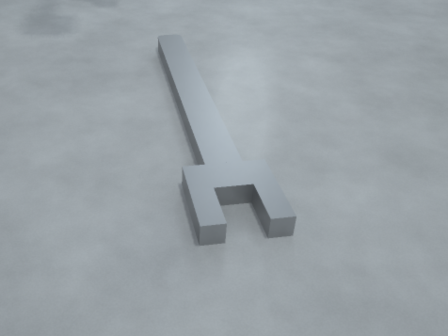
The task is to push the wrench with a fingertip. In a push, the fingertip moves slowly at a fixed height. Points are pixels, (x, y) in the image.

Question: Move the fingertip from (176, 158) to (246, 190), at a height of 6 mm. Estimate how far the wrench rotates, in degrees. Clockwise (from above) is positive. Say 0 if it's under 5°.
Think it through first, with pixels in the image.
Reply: In the image, it goes mostly right.
The center of mass is at (199, 114).
The push's line passes below the center of mass.
Pushing right, below the center of mass, turns it counterclockwise.
Answer: -13
